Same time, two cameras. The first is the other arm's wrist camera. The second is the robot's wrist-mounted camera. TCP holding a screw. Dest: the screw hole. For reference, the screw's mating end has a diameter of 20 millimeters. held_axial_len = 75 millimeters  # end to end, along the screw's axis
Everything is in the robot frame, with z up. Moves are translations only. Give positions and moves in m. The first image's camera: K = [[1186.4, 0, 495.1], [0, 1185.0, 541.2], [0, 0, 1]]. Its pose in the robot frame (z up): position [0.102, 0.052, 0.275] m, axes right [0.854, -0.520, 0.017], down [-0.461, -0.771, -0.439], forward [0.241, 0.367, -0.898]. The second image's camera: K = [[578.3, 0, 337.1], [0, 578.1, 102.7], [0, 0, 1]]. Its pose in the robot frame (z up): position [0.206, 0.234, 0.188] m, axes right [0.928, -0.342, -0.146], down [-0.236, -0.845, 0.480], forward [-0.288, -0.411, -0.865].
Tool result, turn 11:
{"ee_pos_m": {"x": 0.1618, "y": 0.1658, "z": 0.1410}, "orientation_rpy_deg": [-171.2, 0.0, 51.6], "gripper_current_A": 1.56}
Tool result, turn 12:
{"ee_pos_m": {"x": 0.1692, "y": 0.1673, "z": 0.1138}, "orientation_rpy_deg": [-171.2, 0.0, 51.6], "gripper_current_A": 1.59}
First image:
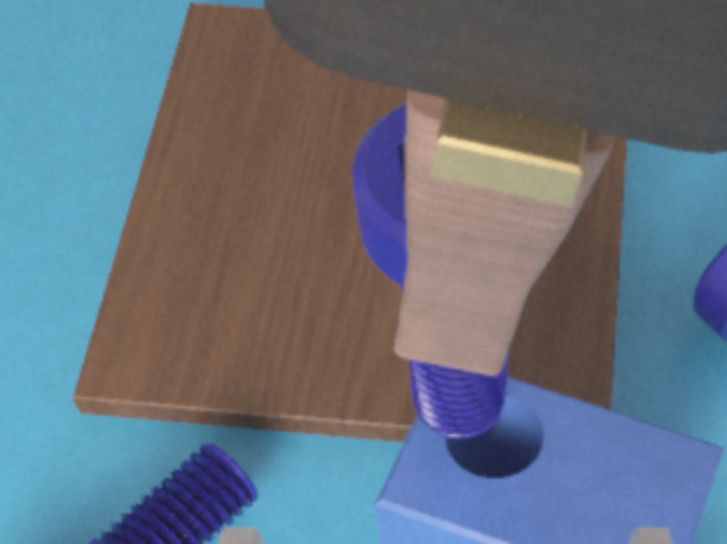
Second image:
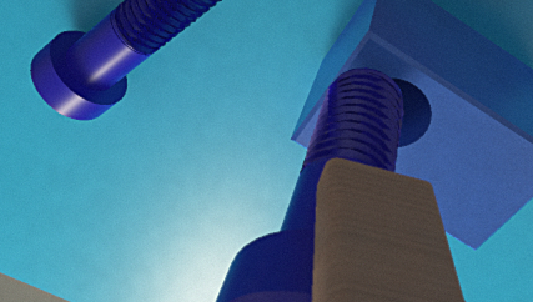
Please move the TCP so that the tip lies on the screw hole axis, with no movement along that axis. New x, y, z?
{"x": 0.1728, "y": 0.1588, "z": 0.1138}

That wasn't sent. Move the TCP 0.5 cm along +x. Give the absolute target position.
{"x": 0.1742, "y": 0.1673, "z": 0.1138}
